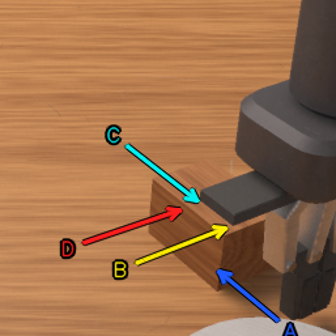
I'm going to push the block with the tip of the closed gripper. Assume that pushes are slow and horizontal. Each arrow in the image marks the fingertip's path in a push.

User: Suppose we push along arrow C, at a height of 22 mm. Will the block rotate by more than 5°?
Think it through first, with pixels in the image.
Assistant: The push goes from [127, 146] to [197, 200].
In the image, it goes mostly right.
The center of mass is at [213, 222]. Projected to the push's height, it's at [214, 214].
The push's line passes through the center of mass.
Pushing right, through the center of mass, slides it with almost no turn.
Answer: No
